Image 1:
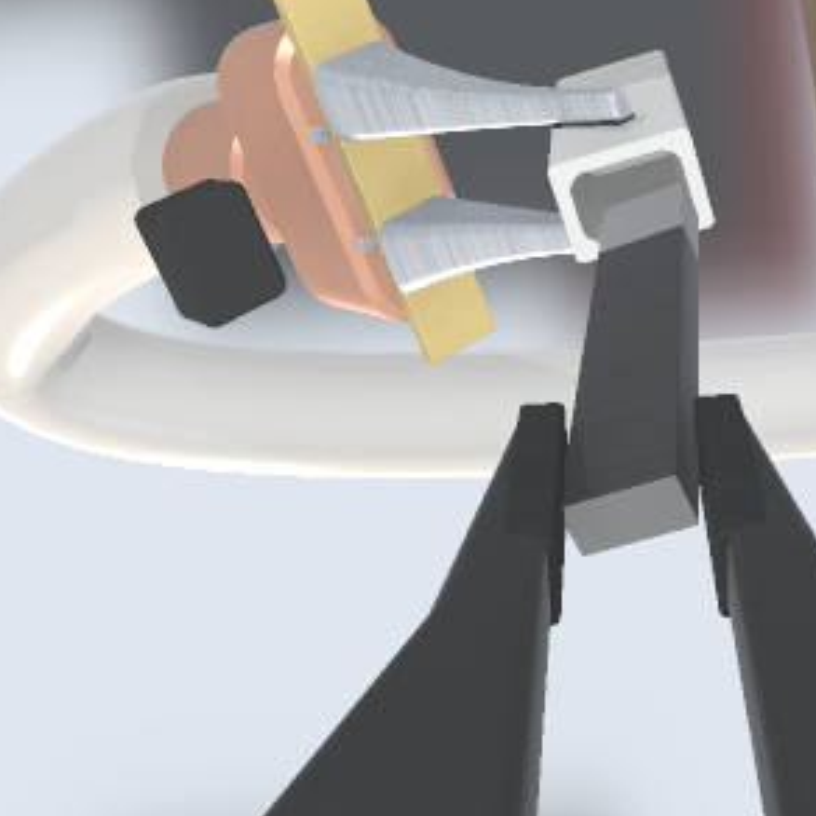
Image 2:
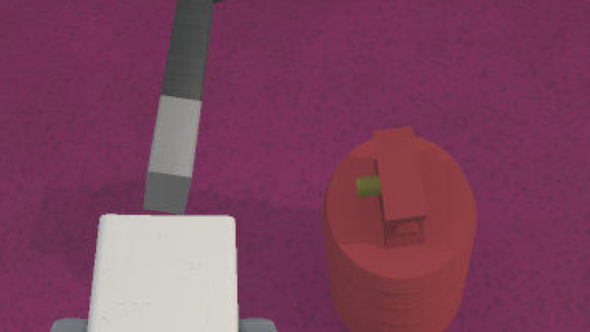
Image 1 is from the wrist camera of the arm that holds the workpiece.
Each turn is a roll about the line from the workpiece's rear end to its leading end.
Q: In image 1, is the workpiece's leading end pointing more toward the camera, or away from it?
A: Away
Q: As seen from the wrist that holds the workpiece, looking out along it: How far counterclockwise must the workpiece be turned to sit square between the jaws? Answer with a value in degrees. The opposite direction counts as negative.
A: -20.2
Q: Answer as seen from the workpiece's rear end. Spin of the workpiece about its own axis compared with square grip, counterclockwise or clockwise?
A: Counterclockwise
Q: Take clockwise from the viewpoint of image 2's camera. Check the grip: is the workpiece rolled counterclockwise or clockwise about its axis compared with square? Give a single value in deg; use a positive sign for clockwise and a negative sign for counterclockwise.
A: 20.2
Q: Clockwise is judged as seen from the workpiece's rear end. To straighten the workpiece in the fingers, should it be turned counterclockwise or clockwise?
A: Clockwise
